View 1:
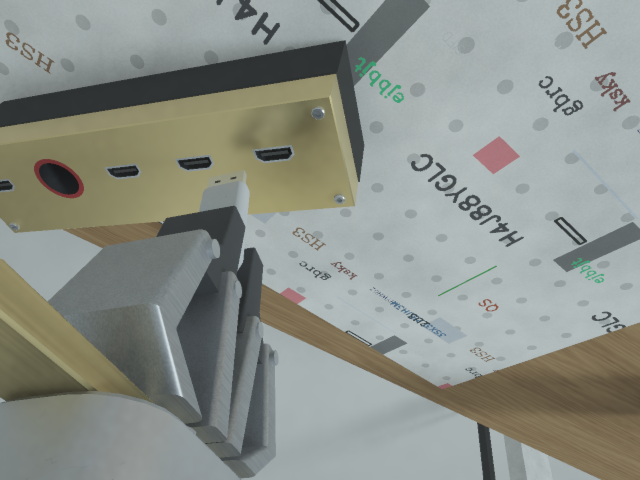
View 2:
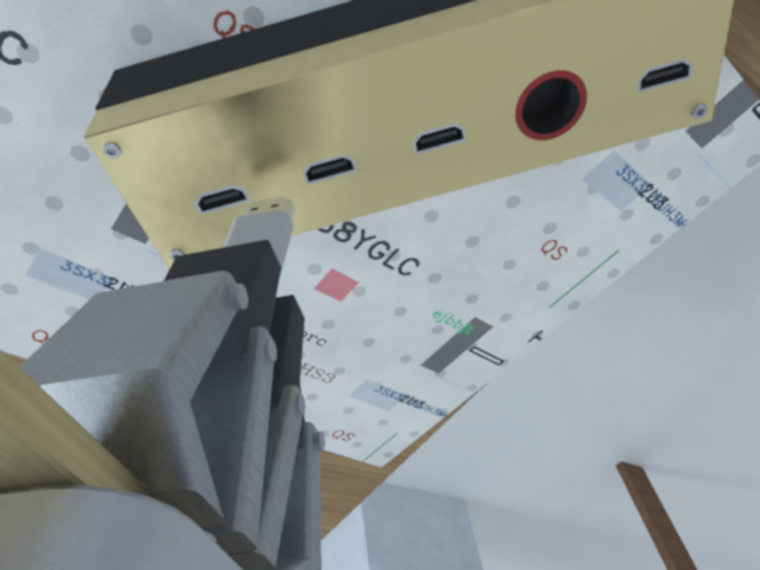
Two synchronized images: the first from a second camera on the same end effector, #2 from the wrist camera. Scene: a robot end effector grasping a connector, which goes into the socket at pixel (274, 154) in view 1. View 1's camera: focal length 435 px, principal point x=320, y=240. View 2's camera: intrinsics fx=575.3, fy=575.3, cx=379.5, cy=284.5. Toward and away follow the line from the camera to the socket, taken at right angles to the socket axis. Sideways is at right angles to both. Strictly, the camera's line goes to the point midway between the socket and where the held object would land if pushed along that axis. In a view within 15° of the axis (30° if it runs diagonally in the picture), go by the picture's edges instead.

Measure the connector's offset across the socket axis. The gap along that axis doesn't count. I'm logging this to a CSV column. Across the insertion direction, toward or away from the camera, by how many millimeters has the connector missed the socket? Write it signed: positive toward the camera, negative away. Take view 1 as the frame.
-10
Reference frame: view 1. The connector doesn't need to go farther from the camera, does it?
No, it doesn't.
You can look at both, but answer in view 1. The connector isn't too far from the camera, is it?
Yes, it is.
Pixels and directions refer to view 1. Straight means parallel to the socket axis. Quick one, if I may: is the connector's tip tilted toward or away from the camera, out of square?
Away
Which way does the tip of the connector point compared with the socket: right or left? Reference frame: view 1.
Left
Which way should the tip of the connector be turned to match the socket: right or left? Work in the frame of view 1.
Right
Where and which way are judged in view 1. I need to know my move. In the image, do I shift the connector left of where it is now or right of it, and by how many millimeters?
Right of it, 12 mm
